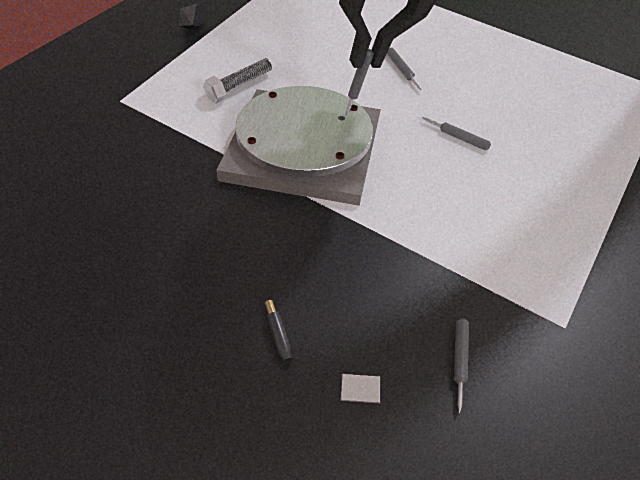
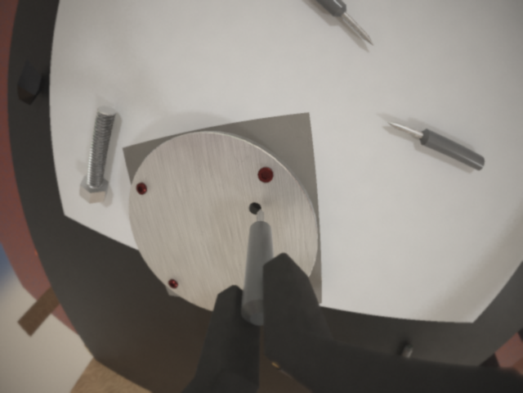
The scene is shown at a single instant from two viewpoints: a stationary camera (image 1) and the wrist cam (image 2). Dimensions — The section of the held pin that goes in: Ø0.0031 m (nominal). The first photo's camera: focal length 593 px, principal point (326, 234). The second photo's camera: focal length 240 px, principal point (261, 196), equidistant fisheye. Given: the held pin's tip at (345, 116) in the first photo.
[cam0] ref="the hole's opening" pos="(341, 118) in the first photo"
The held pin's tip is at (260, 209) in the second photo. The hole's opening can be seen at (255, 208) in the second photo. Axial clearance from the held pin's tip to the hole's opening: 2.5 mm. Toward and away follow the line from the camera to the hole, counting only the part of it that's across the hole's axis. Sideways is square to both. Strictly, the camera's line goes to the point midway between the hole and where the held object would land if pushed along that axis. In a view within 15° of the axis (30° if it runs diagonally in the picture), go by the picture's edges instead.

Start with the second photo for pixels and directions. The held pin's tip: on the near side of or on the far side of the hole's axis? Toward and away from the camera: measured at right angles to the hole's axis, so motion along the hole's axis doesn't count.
Near side
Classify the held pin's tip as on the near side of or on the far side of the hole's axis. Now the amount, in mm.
Near side, 2.0 mm
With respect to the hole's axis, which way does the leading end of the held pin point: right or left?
Left
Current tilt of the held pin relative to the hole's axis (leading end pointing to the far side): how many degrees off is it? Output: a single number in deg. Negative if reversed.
6
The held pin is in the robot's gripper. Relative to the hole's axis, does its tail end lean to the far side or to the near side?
Near side
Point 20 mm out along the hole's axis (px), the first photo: (343, 96)
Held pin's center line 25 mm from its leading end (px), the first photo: (354, 91)
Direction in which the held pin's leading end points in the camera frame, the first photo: [-0.25, 0.61, 0.75]
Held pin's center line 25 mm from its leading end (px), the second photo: (260, 237)
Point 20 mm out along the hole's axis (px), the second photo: (243, 228)
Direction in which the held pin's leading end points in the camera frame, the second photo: [0.00, -0.32, 0.95]
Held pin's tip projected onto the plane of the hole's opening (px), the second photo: (261, 207)
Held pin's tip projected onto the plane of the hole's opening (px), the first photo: (345, 118)
